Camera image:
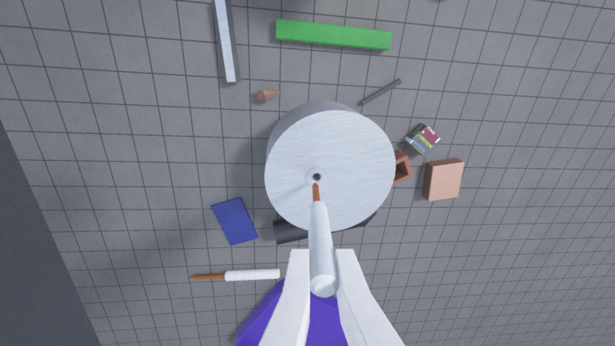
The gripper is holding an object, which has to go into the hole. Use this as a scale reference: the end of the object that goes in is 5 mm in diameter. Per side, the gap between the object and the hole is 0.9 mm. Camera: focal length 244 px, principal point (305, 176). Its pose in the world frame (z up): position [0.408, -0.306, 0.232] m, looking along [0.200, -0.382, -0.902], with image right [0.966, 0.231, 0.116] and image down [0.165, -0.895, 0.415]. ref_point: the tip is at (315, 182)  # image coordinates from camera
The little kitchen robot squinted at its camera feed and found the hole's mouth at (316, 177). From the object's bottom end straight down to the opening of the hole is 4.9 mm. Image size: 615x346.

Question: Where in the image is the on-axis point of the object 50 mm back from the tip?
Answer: (318, 216)
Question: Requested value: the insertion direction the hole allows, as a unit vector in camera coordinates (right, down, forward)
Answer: [-0.12, -0.42, 0.90]
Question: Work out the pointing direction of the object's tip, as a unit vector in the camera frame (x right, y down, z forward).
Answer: [0.00, -0.38, 0.93]
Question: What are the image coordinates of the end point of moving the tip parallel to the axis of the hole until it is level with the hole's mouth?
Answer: (314, 179)
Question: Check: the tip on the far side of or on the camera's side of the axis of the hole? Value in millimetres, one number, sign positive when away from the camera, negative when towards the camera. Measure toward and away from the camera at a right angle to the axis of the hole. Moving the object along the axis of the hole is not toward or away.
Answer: 0.9
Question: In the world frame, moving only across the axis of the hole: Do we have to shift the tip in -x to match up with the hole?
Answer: No
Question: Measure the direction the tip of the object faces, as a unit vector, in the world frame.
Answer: [0.12, -0.02, -0.99]
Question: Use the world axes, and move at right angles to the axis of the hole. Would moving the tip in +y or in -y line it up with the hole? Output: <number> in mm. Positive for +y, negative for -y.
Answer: 2.2
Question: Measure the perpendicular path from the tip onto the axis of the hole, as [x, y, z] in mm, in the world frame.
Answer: [1.8, 2.2, 0.0]
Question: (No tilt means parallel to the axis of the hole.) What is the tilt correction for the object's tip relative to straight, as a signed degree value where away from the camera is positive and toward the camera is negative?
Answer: -5°
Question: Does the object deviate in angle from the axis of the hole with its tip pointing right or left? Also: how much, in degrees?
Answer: Right, 5°
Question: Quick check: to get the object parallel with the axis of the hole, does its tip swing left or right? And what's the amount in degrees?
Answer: Left, 5°
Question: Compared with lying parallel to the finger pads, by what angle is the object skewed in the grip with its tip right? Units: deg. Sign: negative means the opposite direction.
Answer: 0
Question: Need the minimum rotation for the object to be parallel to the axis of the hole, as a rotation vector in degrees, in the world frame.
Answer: [1, 7, 0]
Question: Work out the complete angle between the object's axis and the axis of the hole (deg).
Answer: 7°
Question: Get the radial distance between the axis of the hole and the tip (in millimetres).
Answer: 2.8 mm
